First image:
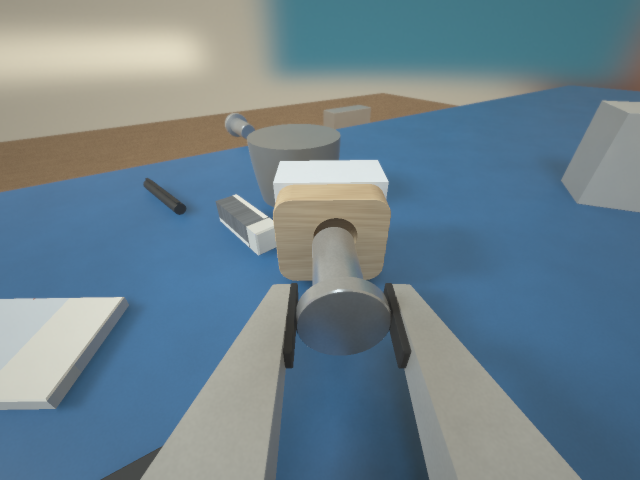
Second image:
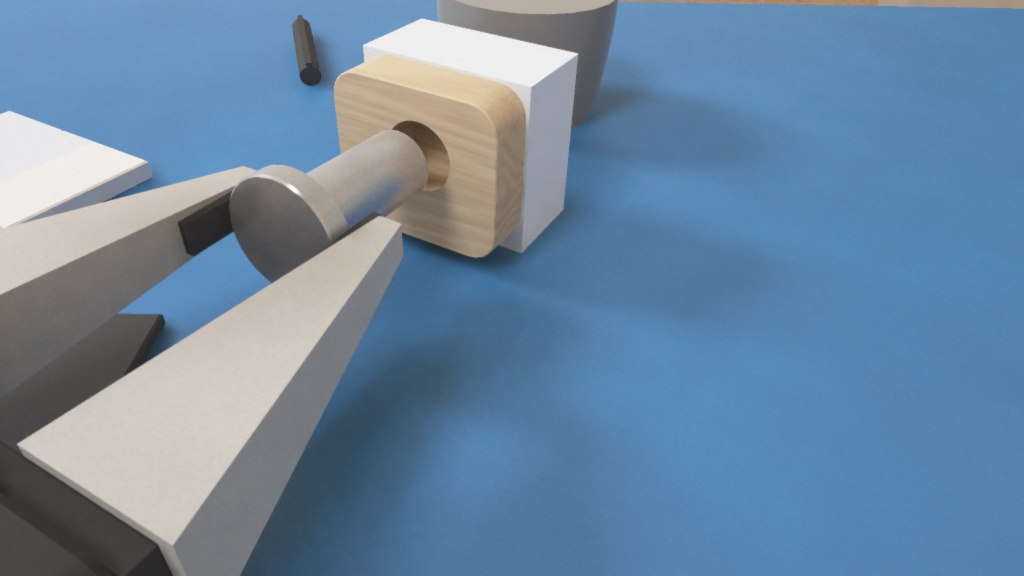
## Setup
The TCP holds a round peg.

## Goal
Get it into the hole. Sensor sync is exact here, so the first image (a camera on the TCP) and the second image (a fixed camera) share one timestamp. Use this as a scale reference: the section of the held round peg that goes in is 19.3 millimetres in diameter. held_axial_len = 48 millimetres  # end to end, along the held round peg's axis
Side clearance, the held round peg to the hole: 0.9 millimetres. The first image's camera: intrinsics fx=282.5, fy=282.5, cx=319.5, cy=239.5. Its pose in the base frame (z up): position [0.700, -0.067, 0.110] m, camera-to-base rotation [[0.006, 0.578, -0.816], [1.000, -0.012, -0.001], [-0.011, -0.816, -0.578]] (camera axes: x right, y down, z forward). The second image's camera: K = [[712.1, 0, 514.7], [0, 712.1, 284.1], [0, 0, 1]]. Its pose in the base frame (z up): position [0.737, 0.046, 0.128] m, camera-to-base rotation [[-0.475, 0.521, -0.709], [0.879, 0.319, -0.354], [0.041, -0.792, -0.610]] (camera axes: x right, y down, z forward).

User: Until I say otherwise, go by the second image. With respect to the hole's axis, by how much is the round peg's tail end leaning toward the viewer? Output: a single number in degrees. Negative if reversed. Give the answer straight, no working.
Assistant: 3.1
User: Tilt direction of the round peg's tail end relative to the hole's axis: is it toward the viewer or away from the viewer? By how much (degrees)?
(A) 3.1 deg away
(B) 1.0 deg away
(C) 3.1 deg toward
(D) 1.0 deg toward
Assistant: C
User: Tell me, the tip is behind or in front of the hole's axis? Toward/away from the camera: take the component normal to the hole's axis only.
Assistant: Behind
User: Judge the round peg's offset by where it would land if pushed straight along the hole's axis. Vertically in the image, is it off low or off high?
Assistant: High
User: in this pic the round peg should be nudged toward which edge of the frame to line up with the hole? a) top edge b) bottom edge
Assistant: b
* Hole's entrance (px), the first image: (335, 237)
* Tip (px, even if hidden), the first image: (333, 244)
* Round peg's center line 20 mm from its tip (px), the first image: (336, 271)
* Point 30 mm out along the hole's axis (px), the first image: (339, 280)
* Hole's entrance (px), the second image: (418, 156)
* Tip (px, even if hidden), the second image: (400, 162)
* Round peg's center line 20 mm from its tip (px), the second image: (356, 190)
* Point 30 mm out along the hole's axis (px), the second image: (350, 203)
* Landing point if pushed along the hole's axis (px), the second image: (414, 153)
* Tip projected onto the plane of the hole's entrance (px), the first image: (332, 236)
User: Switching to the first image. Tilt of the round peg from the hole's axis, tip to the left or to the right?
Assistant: Left
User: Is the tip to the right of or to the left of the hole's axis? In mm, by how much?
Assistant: Left, 1.4 mm
